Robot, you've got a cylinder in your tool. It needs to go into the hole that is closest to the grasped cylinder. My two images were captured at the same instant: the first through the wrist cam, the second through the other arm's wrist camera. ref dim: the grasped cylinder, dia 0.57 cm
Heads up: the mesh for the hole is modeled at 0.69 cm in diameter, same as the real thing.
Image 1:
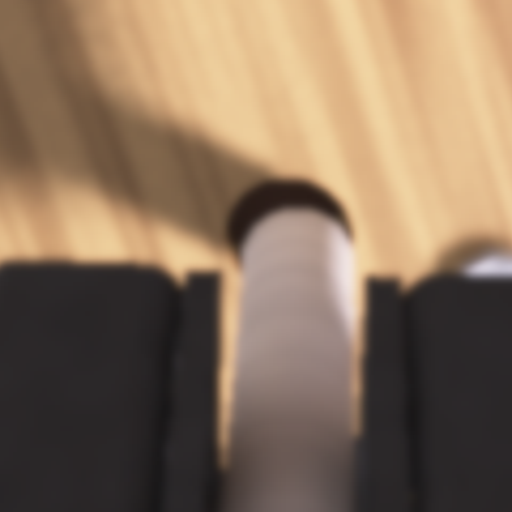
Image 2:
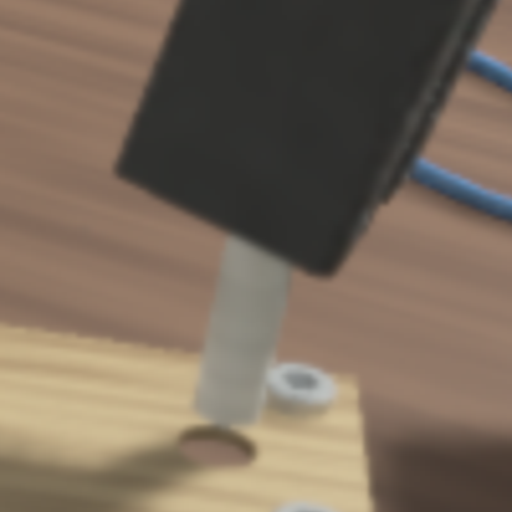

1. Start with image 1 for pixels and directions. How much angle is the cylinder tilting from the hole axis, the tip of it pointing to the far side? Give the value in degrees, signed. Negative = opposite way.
0.0

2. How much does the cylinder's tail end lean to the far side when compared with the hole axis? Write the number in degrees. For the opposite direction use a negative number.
0.0
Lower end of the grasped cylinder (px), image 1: [297, 261]
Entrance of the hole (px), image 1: [289, 236]
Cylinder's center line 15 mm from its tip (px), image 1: [292, 386]
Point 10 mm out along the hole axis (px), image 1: [286, 313]
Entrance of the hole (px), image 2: [217, 446]
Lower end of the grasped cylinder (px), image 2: [226, 409]
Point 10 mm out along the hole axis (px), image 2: [239, 343]
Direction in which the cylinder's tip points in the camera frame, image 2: [-0.08, 0.84, 0.54]
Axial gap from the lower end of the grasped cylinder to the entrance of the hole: 3.4 mm
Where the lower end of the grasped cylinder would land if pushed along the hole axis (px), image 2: [218, 443]
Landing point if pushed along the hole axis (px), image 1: [298, 236]

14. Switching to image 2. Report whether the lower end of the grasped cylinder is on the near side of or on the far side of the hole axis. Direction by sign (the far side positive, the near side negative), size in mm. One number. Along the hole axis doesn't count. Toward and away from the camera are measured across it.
0.5
